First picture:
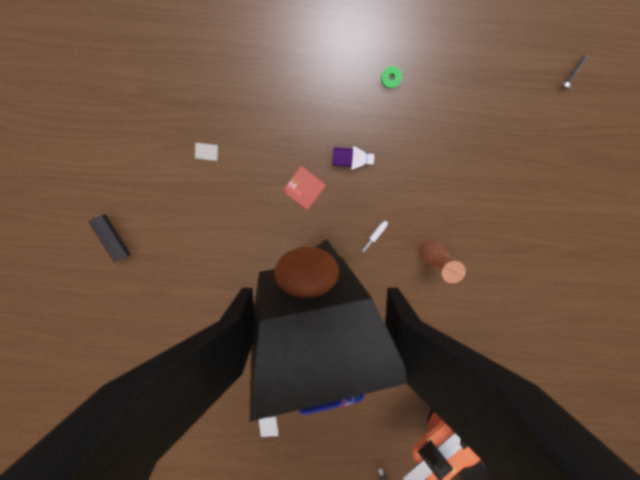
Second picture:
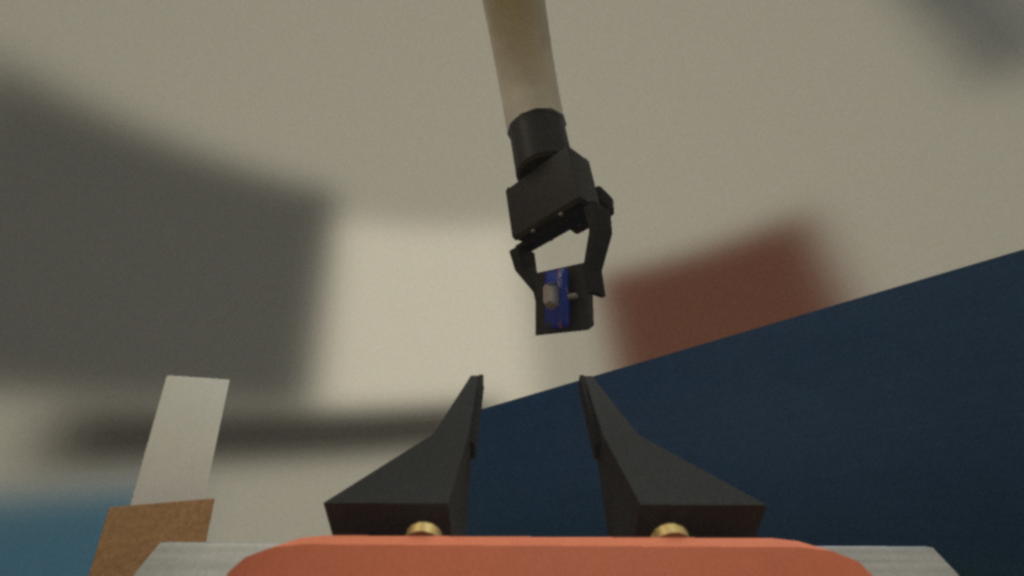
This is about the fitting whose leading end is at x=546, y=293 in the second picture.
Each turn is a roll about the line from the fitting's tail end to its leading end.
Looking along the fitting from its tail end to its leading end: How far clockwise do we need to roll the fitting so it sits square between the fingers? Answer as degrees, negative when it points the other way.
11
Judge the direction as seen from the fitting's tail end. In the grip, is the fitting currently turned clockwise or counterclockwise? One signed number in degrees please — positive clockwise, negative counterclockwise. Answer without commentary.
-11
